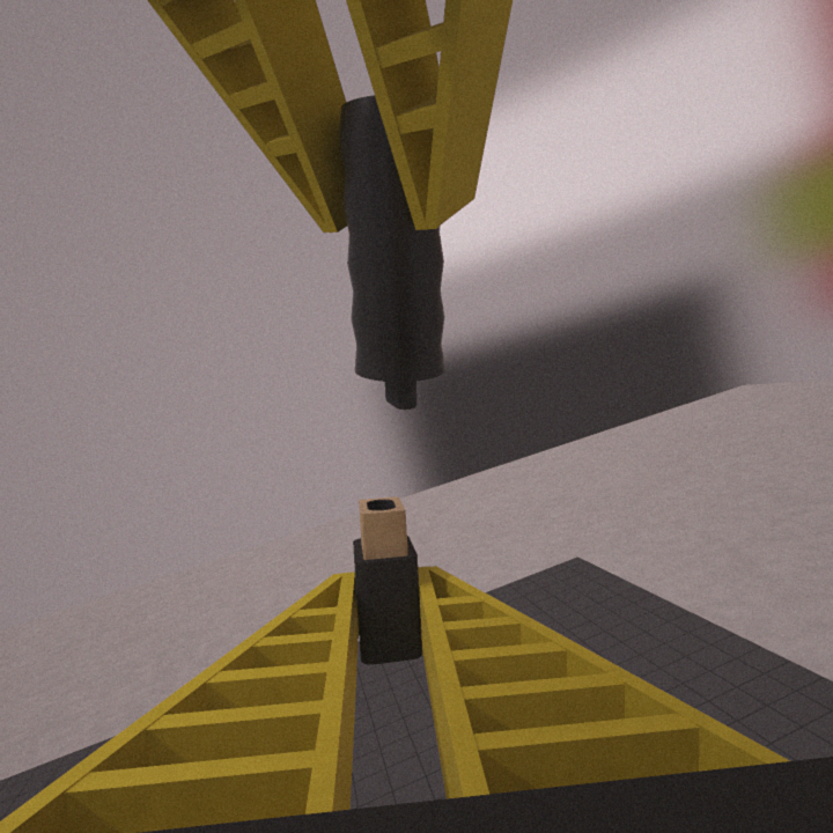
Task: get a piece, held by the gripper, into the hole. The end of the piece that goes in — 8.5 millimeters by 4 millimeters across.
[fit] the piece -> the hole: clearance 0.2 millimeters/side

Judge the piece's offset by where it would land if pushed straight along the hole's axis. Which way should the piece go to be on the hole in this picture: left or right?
left
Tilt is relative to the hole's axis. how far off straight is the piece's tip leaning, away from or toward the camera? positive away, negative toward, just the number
+16°
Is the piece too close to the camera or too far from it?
Too far
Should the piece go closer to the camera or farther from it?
Closer
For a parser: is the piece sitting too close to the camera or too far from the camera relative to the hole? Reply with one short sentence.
It is too far from the camera.
